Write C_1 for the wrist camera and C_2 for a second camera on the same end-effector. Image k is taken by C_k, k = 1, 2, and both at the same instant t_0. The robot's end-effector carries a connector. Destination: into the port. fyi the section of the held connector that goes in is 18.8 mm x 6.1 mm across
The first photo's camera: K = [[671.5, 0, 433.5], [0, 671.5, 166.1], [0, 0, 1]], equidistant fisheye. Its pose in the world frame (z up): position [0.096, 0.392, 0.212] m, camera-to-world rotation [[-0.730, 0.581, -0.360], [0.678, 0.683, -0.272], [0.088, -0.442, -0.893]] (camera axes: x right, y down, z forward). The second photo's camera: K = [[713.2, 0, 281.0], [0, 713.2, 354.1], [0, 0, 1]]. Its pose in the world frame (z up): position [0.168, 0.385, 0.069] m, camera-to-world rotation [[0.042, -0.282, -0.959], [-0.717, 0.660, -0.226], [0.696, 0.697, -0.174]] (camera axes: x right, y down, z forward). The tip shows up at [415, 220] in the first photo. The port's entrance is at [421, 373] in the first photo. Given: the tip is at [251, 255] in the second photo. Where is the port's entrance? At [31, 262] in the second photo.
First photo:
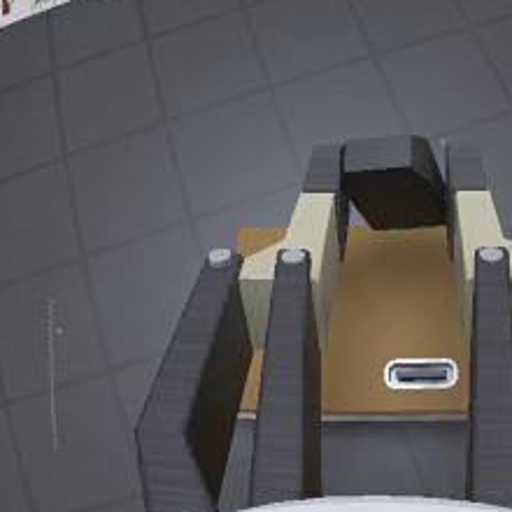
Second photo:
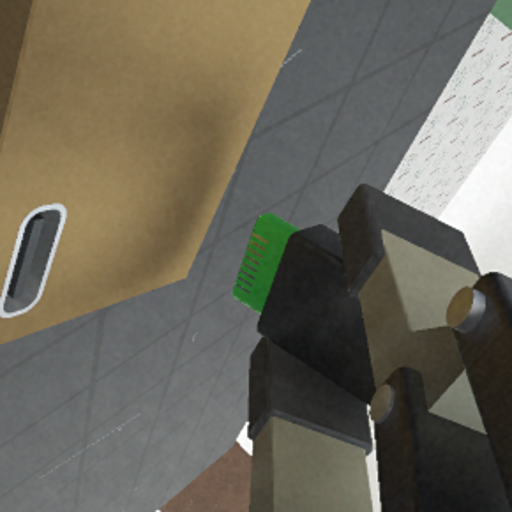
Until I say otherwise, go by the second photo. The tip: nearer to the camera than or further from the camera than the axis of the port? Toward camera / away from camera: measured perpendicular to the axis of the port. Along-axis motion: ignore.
Further
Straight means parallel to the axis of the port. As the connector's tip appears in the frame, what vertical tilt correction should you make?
Tip tilted up
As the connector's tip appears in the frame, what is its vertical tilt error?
Tip tilted down
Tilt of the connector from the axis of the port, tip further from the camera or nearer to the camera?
Further
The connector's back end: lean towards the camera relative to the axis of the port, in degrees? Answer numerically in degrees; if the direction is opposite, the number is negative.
6
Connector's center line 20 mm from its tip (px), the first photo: [401, 195]
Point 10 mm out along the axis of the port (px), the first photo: [419, 368]
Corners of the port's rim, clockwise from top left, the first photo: [388, 363], [453, 361], [454, 384], [388, 385]
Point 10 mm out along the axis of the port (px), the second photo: [75, 302]
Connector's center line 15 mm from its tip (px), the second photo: [312, 292]
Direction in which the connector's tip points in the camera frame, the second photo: [-0.79, -0.52, 0.33]
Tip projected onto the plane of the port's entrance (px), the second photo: [203, 217]
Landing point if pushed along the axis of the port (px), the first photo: [417, 235]
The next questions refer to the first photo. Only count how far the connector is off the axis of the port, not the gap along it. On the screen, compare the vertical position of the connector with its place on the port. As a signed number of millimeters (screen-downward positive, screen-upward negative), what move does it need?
+44.1 mm
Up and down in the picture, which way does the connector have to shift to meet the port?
Down
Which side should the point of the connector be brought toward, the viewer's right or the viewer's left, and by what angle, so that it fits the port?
The viewer's left, 8°
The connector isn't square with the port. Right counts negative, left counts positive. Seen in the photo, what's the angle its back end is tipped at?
8°
